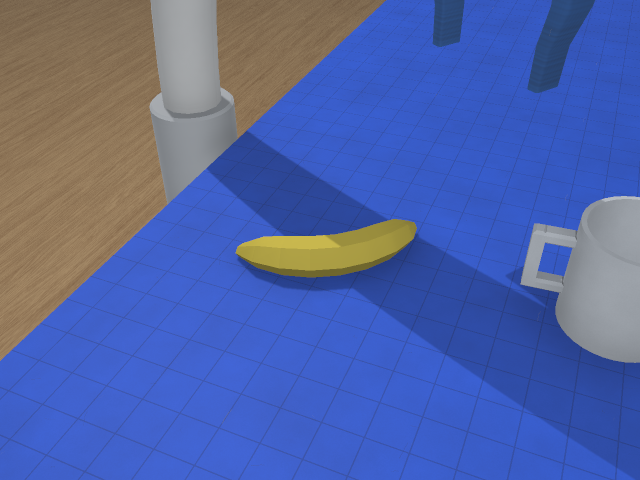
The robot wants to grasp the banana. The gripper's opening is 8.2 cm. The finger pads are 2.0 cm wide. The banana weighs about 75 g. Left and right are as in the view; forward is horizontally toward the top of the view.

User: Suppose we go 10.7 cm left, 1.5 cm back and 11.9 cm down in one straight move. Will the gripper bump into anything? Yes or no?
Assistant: No
